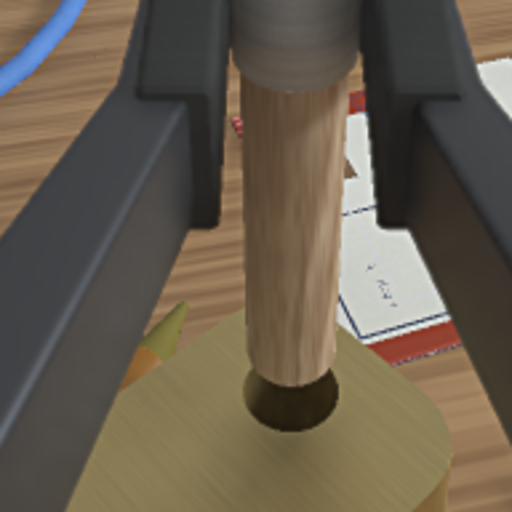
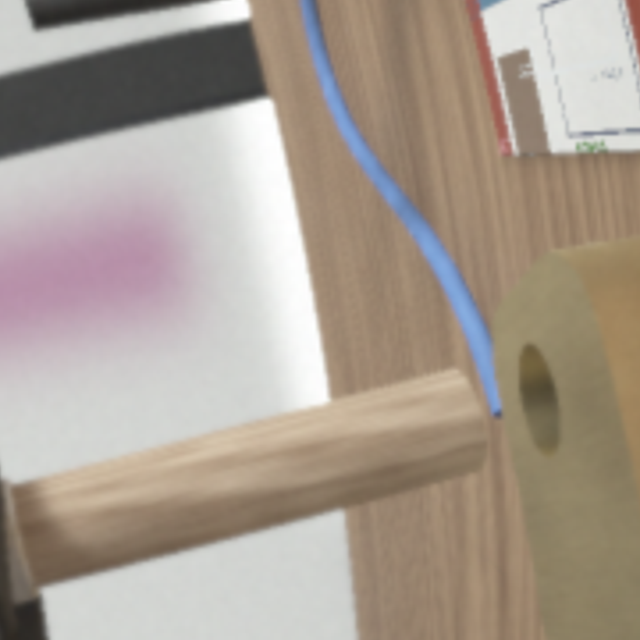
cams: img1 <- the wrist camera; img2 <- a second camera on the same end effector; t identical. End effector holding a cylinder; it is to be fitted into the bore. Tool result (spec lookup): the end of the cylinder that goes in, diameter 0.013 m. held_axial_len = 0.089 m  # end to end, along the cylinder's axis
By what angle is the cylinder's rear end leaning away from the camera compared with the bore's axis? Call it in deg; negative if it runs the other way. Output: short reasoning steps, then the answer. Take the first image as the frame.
Tip at [291, 345]
50 mm back along its center line: [294, 92]
If it were straight, that would be at [292, 62]
The difference has a component of 27.8 px nearer to the camera
At about 4.88 px/mm, that's 27.8 / 4.88 = 5.7 mm
Its rear end leans asin(5.7 / 50) = 7° that way, so its tip points further from the camera
Answer: -7
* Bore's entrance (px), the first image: [290, 390]
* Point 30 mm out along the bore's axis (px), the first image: [291, 241]
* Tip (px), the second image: [464, 420]
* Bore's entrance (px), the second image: [538, 400]
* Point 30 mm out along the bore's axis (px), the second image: [315, 445]
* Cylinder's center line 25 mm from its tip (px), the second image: [277, 470]
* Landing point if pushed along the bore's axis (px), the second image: [541, 404]
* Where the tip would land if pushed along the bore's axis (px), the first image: [290, 395]
